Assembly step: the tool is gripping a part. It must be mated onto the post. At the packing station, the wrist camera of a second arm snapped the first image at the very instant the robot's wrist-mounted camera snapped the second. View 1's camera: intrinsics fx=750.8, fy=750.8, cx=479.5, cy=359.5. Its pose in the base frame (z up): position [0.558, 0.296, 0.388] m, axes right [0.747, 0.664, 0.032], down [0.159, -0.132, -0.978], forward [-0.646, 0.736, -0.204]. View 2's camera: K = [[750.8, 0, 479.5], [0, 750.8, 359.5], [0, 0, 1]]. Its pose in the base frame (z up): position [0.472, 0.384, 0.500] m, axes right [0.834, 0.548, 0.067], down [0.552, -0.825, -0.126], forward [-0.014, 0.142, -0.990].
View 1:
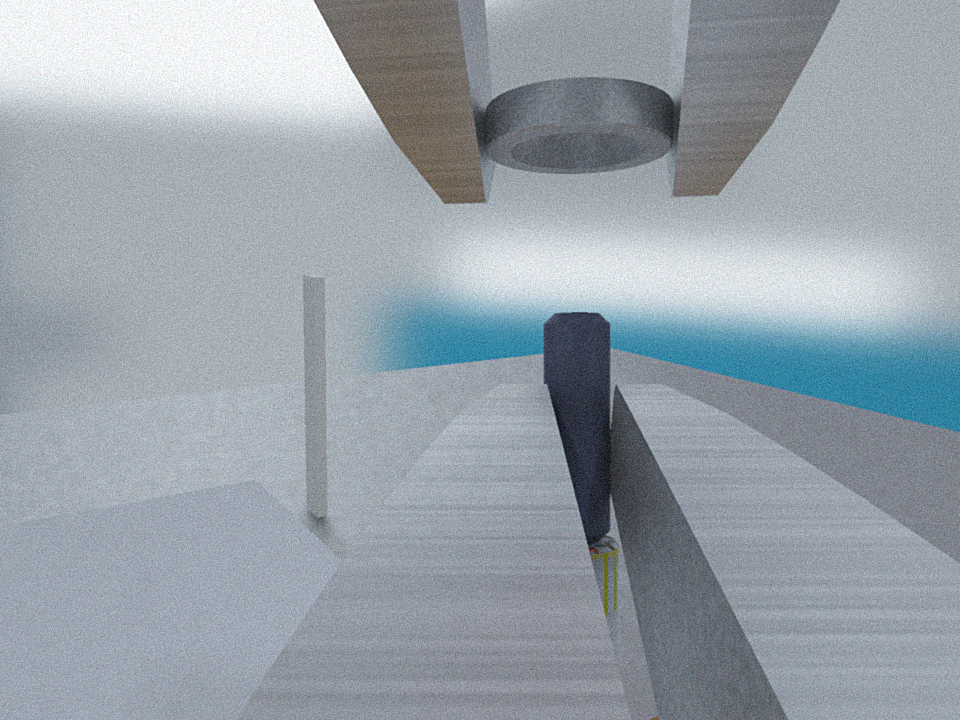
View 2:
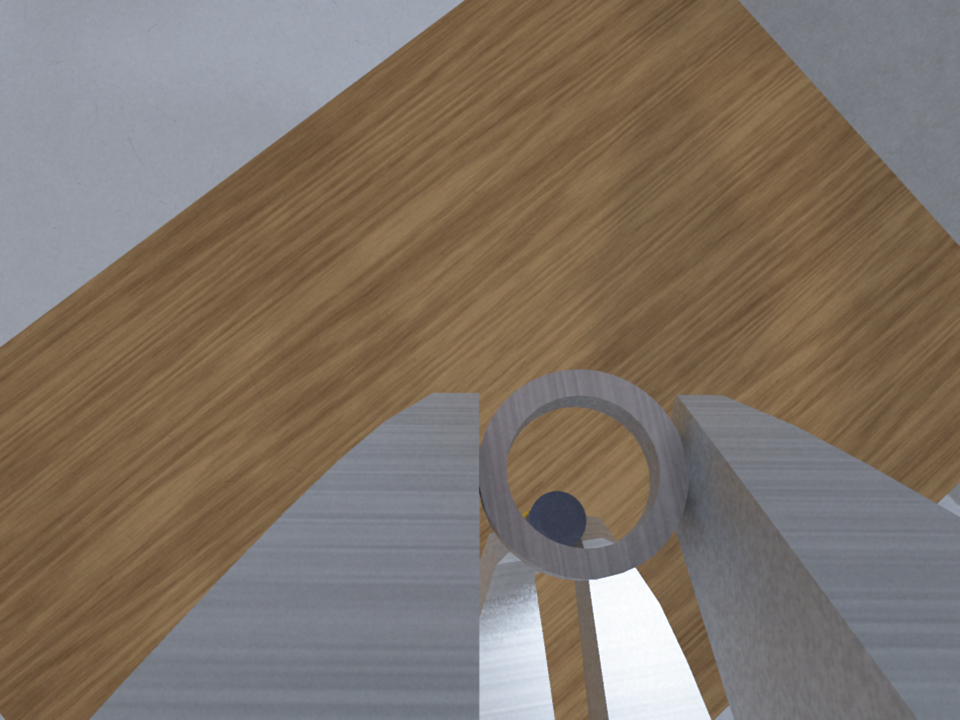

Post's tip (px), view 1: (576, 313)
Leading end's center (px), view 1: (577, 152)
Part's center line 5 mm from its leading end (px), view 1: (577, 118)
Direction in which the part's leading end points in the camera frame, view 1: [0.00, 1.00, 0.01]
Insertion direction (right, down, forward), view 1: [0.00, 1.00, 0.01]
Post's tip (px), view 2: (558, 518)
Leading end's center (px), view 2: (577, 477)
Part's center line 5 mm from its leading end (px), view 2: (582, 471)
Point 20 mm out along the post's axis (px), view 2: (573, 502)
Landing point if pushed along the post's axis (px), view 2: (558, 500)
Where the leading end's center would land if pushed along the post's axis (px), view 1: (577, 314)
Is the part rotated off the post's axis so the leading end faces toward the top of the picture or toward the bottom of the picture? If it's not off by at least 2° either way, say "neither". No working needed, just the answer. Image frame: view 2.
neither
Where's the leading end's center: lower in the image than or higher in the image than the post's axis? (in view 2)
Higher
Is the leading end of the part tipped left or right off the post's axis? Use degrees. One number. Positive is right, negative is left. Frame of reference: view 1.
0
